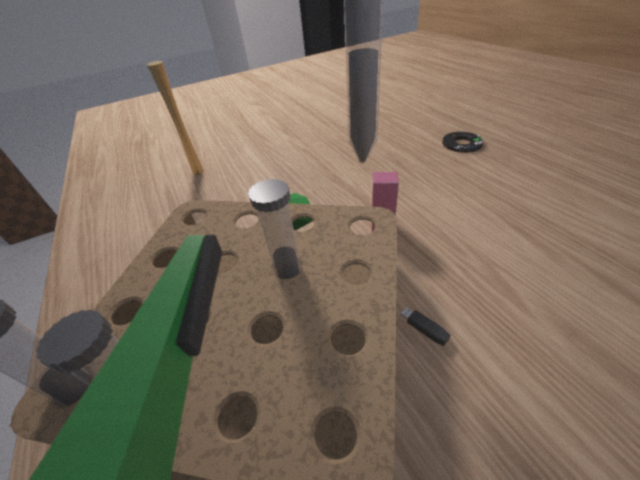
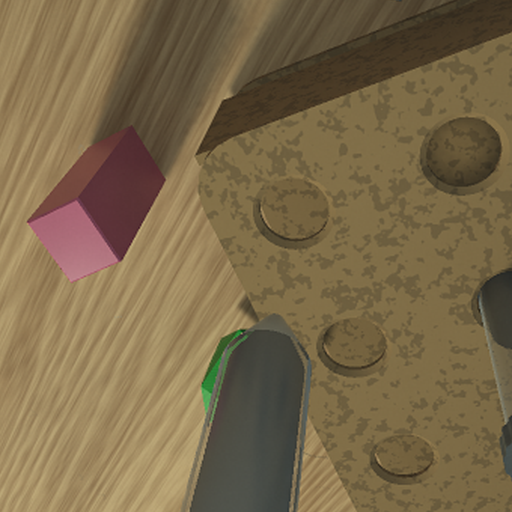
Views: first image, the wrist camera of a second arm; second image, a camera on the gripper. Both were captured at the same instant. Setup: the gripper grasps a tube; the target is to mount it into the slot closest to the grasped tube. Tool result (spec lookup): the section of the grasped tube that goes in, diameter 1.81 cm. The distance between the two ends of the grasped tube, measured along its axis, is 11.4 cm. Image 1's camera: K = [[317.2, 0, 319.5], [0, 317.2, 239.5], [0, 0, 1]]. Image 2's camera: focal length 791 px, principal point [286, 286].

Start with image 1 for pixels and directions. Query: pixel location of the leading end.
[362, 162]

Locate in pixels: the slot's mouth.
[362, 224]

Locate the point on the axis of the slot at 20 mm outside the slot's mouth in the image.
[362, 203]

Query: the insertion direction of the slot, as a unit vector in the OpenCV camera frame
[0.09, 0.72, 0.68]

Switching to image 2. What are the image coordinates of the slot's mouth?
[293, 212]

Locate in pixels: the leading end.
[274, 322]

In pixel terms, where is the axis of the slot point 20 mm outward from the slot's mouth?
[287, 247]

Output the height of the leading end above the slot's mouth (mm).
54.0 mm

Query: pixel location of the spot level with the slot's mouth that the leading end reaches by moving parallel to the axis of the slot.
[294, 212]

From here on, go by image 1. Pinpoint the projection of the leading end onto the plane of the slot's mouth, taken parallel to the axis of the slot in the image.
[362, 225]

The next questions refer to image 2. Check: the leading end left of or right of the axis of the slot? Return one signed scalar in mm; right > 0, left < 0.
+0.2

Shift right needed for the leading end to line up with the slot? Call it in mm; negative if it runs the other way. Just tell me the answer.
-0.2

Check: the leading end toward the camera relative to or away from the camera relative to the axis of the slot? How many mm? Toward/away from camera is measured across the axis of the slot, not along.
toward, 0.1 mm

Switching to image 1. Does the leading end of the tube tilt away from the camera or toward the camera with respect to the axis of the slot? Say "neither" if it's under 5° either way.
neither
